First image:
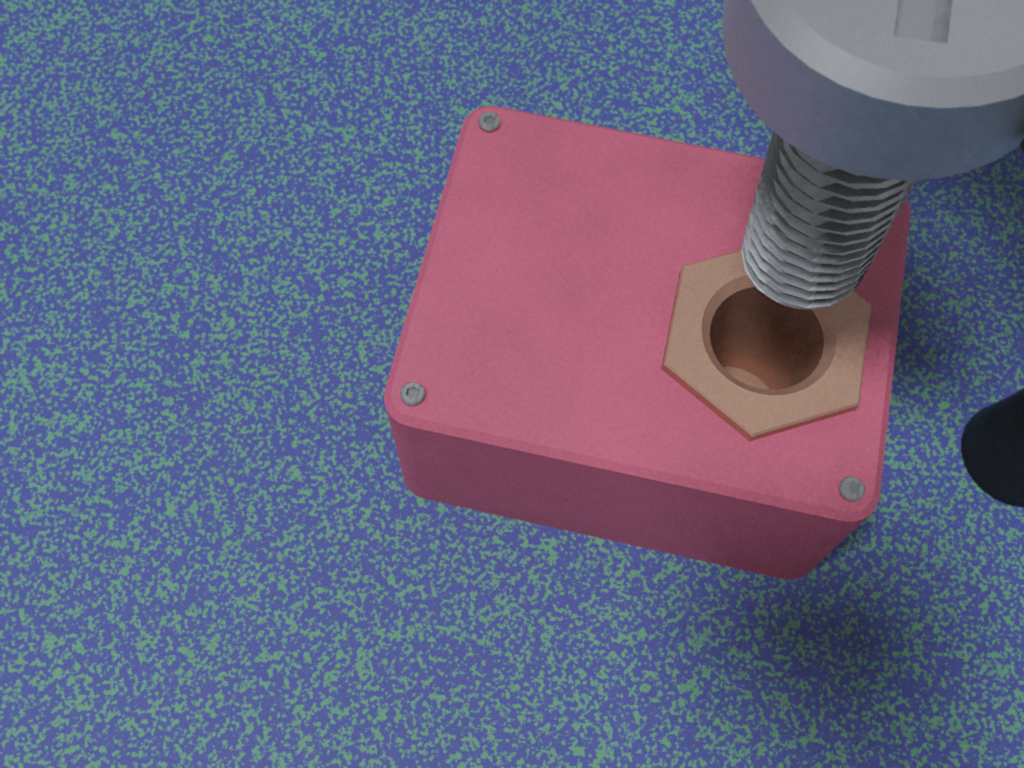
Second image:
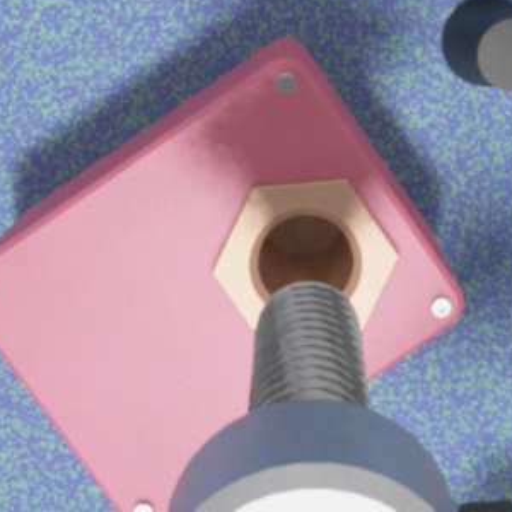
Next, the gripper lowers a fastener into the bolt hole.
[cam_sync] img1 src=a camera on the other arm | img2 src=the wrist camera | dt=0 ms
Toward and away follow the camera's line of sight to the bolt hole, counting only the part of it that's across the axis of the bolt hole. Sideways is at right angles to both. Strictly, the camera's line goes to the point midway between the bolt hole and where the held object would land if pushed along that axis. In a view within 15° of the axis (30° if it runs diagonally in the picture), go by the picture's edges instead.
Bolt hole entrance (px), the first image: (768, 332)
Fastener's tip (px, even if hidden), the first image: (803, 254)
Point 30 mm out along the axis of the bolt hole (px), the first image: (809, 252)
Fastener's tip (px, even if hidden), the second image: (307, 328)
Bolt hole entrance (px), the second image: (305, 264)
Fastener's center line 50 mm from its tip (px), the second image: (310, 499)
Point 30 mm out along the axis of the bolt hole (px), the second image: (308, 316)
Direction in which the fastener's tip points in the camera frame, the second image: [-0.04, -0.15, 0.99]
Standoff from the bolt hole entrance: 31.3 mm
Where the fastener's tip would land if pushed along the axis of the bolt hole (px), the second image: (305, 273)
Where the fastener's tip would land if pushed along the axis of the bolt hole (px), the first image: (762, 338)

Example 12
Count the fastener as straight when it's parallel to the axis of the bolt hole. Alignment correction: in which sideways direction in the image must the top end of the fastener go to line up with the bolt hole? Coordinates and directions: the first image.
Right

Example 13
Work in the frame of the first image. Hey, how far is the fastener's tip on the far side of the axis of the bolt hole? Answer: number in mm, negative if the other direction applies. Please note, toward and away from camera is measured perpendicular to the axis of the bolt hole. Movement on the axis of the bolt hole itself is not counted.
-1.7

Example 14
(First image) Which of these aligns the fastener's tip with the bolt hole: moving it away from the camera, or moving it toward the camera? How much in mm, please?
Away, 1.7 mm

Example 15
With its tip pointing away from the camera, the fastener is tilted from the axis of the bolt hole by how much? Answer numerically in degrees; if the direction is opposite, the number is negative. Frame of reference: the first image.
5

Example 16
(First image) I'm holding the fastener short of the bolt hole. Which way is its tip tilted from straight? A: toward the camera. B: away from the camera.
B

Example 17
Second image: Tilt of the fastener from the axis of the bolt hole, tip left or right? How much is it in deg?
Right, 1 degree
